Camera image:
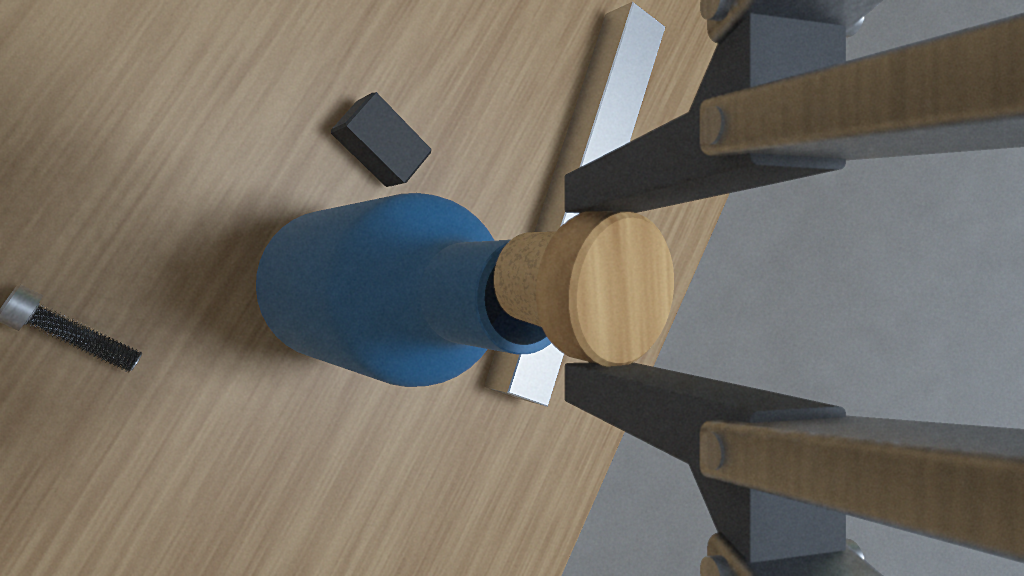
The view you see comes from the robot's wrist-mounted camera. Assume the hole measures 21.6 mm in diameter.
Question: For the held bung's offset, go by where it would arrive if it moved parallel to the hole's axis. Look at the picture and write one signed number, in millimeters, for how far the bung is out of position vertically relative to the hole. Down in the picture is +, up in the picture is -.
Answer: -4.6 mm
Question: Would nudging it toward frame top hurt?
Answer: Yes
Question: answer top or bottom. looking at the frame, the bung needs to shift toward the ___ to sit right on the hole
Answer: bottom
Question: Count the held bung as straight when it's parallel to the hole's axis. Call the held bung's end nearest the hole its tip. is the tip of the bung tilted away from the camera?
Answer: no
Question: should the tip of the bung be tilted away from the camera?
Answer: yes
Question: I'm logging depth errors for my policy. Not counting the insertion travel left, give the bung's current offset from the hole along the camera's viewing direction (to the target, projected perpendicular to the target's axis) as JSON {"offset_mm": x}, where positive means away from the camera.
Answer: {"offset_mm": -3.9}
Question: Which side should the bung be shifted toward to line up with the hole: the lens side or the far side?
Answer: the far side
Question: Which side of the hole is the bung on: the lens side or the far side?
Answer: the lens side
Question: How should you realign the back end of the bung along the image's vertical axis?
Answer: Tilt it up
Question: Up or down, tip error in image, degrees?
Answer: Up 5°
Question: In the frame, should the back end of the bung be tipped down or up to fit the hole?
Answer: up
